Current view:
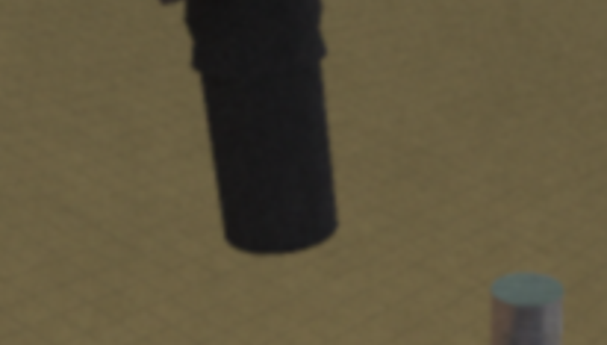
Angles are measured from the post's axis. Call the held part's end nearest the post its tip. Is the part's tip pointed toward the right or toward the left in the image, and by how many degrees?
Toward the right, 3°
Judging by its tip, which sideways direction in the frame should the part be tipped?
Left
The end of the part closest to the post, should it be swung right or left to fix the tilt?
It should be swung left.
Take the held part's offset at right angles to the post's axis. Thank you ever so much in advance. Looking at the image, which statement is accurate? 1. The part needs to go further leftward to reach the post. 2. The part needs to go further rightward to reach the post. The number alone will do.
2
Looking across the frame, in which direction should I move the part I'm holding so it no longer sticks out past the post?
To the right.
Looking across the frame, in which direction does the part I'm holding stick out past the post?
To the left.
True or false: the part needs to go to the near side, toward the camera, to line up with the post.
True
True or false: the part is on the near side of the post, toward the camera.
False
